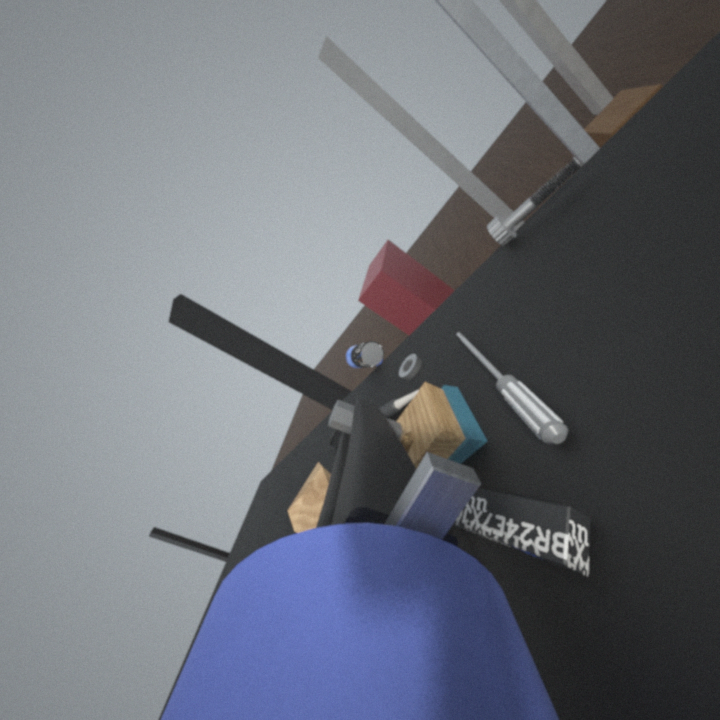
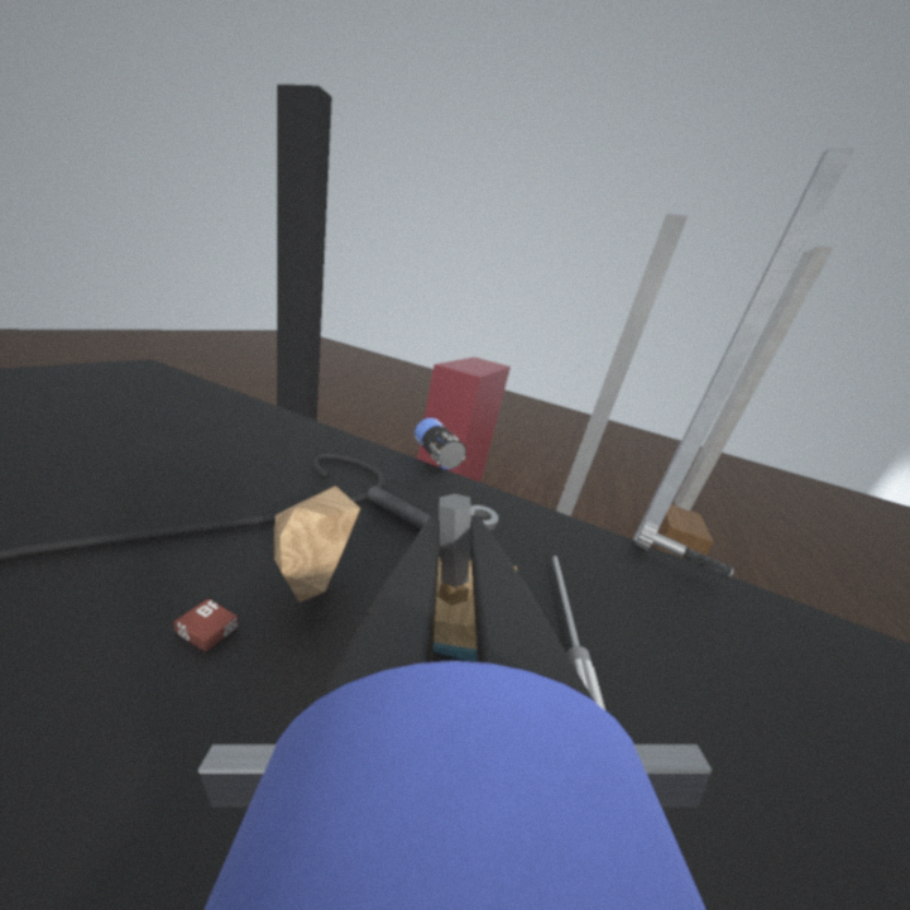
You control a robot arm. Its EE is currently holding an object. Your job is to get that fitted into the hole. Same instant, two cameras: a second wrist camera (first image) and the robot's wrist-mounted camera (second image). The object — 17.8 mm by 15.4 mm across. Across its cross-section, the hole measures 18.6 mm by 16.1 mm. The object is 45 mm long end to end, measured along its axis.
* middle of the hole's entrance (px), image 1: x=405, y=444
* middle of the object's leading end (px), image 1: x=396, y=436
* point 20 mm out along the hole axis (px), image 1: x=378, y=434
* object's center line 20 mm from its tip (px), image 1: x=368, y=425
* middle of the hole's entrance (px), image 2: x=453, y=592
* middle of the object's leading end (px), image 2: x=455, y=576
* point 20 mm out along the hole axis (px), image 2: x=455, y=562
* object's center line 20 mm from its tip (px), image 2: x=455, y=544
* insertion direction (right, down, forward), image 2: [-0.06, 0.92, 0.39]
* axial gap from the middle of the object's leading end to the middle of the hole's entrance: 6.0 mm
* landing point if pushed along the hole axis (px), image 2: x=454, y=585
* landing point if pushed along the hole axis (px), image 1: x=404, y=439

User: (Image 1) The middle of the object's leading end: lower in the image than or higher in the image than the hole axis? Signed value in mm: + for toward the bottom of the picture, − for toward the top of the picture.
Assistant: -3.1

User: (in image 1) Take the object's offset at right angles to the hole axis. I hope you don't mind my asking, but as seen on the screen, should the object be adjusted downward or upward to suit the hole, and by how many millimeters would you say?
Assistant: Downward, 3.1 mm

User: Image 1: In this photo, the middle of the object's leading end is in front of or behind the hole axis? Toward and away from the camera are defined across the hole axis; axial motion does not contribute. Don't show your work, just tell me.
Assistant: behind

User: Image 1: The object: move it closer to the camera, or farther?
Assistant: Closer

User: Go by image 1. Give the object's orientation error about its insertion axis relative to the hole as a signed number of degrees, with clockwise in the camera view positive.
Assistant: -8°

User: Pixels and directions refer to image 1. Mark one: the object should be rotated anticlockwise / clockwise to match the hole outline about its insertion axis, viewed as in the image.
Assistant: clockwise

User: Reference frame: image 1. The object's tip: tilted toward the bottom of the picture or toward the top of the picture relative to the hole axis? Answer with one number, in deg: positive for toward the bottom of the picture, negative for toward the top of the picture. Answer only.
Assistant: -1

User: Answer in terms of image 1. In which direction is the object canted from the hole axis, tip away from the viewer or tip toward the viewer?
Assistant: toward
